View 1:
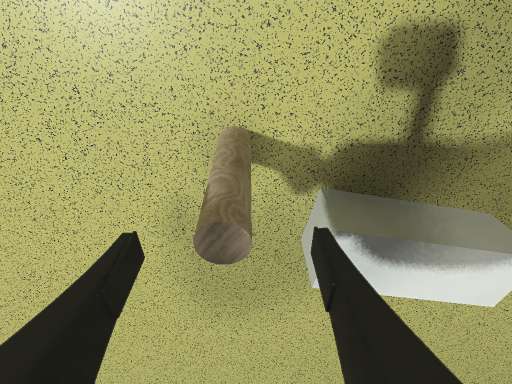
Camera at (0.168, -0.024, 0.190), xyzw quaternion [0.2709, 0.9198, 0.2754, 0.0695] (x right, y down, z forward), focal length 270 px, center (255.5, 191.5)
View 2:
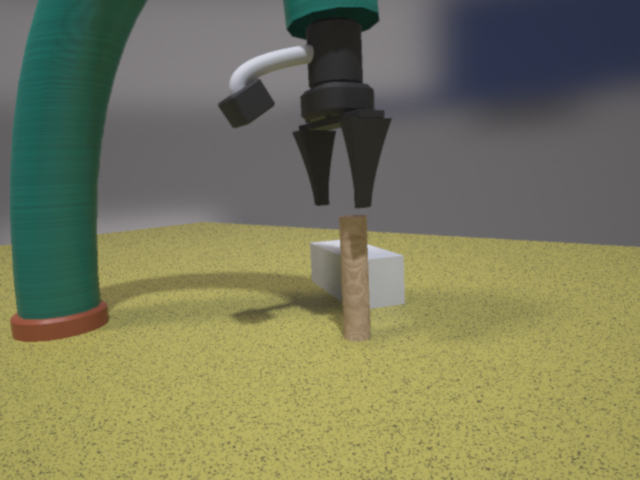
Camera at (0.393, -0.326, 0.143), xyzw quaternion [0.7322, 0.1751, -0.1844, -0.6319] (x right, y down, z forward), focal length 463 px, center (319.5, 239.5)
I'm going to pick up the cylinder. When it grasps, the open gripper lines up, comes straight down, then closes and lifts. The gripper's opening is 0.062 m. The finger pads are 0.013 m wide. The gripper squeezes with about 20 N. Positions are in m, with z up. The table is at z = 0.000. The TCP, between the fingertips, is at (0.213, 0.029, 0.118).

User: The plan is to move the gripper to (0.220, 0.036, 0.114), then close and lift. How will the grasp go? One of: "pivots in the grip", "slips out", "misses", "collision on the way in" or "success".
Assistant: misses
